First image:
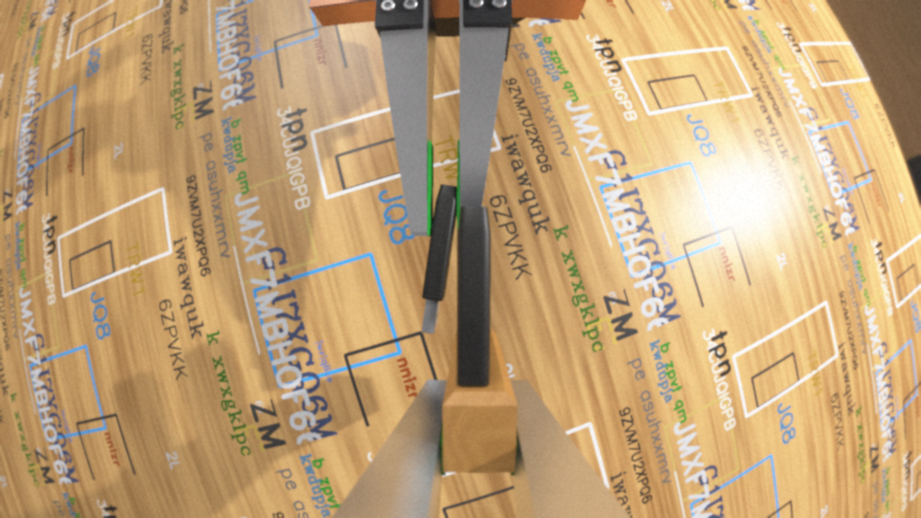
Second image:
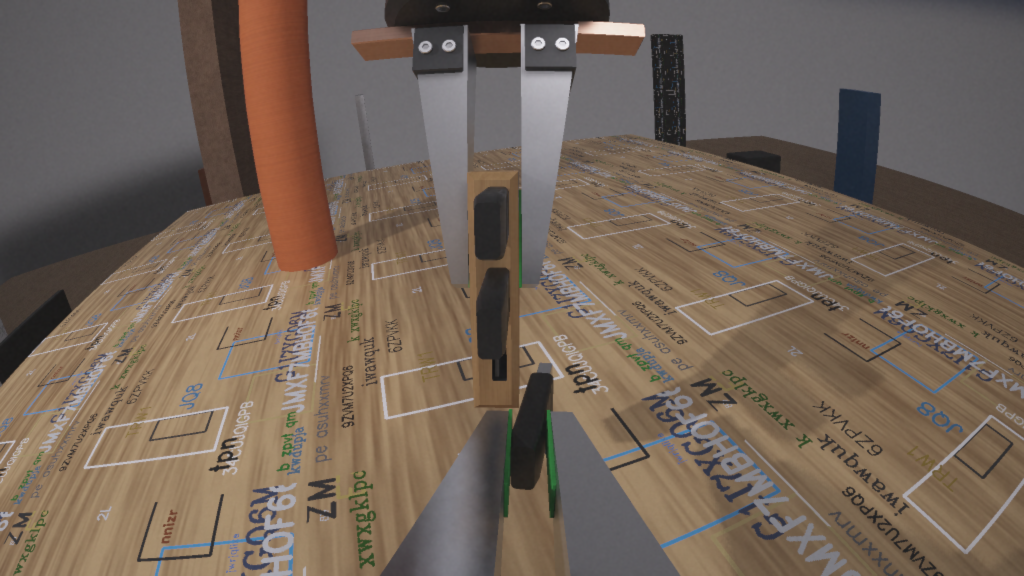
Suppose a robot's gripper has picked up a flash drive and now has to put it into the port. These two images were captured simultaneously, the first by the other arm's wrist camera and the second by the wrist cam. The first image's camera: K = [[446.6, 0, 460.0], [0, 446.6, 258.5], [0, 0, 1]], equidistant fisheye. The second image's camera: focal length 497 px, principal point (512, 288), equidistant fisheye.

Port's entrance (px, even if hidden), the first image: (472, 336)
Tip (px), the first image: (428, 330)
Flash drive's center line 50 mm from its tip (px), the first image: (448, 193)
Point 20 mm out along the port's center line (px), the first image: (472, 280)
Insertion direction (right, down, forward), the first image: [0.00, 1.00, 0.02]
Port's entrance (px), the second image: (499, 364)
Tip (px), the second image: (545, 378)
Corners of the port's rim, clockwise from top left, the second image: (491, 347), (506, 347), (507, 381), (492, 381)
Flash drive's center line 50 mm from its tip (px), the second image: (523, 464)
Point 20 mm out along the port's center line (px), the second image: (495, 391)
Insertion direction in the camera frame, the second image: [0.03, -0.26, 0.97]
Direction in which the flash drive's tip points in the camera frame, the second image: [0.17, -0.26, 0.95]
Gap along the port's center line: 1 mm
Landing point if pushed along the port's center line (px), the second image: (545, 377)
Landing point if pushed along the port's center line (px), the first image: (428, 333)
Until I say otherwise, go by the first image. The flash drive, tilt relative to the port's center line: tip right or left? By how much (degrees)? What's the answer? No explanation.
Left, 8°
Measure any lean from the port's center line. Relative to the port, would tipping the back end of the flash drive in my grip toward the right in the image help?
No
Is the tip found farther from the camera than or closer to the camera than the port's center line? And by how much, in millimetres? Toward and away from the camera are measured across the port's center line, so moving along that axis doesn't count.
Farther, 5 mm
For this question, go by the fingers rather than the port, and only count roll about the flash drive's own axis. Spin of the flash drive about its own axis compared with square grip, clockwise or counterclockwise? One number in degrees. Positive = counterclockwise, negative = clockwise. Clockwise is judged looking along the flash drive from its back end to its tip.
+1
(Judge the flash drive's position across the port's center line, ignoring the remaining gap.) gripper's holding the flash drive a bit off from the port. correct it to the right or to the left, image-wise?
to the right
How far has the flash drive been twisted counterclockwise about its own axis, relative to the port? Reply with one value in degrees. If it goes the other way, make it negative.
0
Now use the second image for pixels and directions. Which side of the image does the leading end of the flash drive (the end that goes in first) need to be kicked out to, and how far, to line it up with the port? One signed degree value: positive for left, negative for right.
8°
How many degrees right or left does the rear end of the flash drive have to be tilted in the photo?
8° right.
